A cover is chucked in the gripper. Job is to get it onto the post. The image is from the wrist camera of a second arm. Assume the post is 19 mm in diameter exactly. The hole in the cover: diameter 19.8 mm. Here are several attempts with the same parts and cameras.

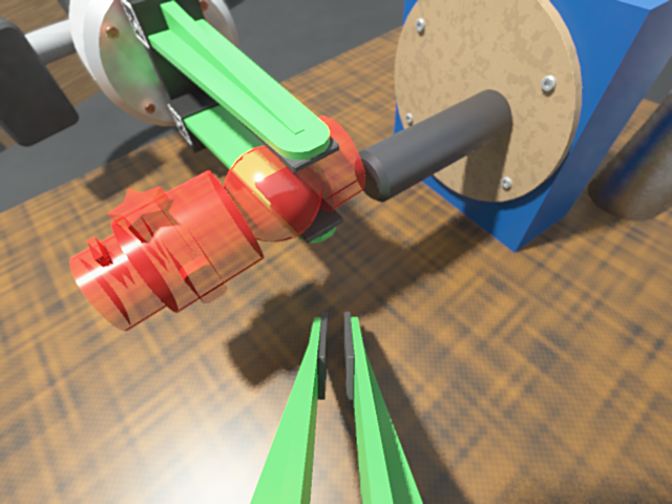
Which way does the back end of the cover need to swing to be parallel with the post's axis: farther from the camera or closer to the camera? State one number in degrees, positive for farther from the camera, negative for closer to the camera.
-2

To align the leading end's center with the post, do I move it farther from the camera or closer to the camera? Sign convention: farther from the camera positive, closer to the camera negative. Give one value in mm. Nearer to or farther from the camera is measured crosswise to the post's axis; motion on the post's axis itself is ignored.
0.6

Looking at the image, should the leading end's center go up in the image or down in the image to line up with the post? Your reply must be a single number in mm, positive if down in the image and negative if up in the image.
10.9

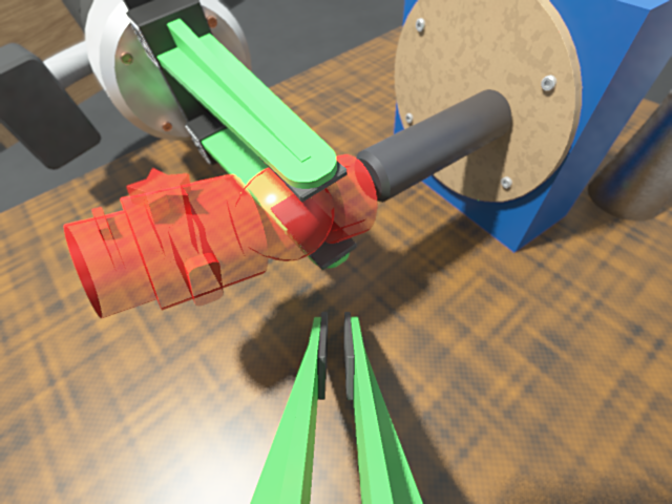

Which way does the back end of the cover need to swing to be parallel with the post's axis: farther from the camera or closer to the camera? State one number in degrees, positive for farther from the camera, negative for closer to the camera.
9

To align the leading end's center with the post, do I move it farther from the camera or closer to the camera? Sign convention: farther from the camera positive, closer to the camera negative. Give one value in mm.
-3.1

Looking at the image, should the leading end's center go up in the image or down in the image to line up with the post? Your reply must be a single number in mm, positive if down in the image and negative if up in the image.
-2.2

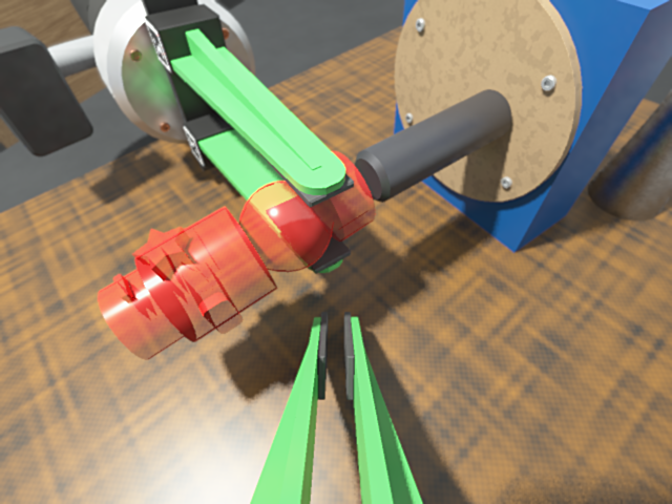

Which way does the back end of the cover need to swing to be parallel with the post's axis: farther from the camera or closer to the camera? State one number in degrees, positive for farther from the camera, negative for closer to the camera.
-4

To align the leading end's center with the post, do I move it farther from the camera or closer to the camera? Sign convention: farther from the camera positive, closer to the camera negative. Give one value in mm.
-1.7

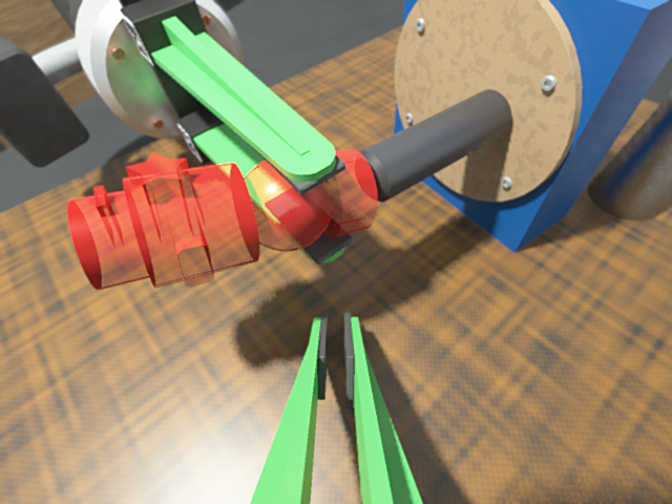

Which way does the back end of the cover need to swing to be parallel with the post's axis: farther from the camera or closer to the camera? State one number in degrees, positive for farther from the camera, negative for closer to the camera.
3

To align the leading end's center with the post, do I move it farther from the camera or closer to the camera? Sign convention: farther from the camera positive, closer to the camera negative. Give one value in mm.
-1.9

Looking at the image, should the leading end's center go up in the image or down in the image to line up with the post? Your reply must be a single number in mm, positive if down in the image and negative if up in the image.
-1.5

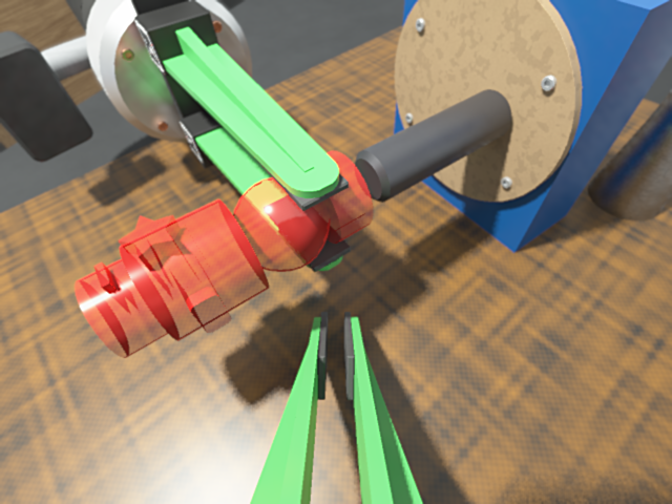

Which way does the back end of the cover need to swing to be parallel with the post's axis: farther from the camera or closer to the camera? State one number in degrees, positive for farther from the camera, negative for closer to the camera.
0

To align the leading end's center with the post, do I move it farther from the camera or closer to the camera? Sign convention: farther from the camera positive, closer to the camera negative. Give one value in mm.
0.0

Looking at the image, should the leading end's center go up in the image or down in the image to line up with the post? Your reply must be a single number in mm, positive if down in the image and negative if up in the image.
0.0

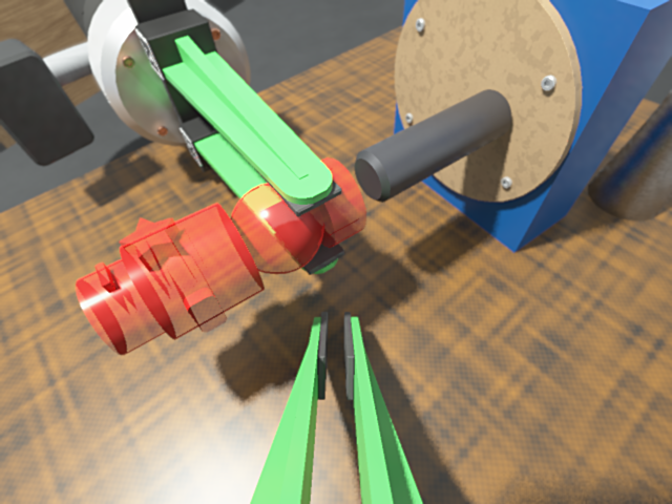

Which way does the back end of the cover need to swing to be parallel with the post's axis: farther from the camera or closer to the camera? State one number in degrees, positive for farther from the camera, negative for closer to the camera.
1

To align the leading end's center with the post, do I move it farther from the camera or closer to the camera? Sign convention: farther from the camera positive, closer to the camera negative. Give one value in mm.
-4.2

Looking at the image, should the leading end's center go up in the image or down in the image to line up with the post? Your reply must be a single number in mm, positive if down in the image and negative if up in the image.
-0.9

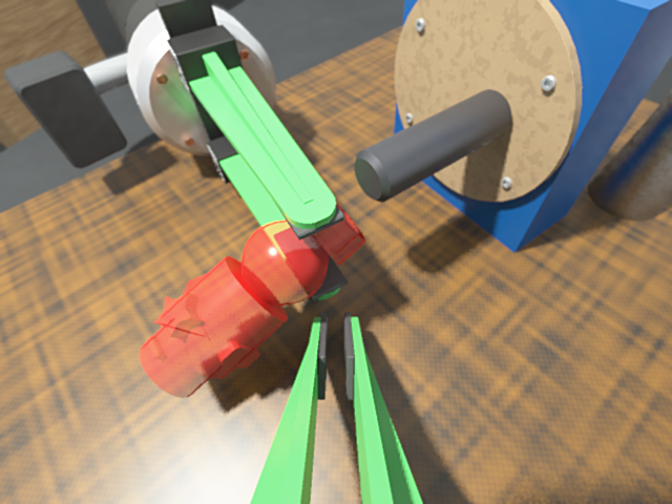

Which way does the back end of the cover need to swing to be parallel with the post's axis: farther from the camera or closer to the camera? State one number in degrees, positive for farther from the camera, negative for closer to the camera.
-16

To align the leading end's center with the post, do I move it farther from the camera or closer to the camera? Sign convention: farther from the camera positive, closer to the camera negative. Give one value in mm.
-6.4

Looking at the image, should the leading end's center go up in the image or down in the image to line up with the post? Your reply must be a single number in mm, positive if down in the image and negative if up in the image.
-5.4

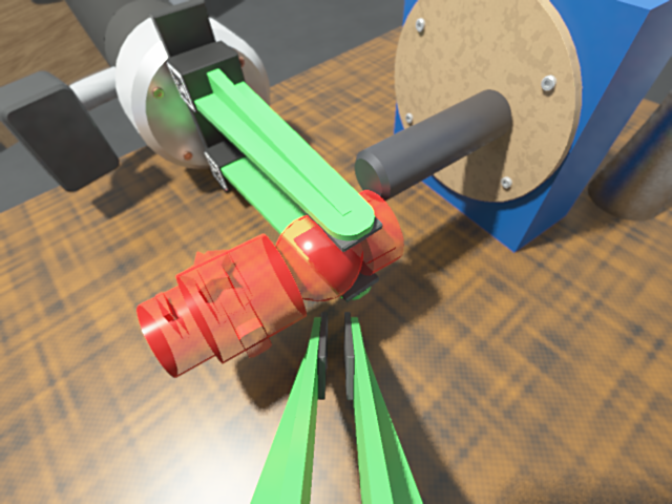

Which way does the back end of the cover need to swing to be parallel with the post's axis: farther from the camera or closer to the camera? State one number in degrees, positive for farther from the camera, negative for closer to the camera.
-1

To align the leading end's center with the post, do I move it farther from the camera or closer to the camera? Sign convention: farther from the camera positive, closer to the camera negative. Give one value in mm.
-6.0

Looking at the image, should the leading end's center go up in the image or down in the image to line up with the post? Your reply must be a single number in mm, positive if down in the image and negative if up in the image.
-16.1
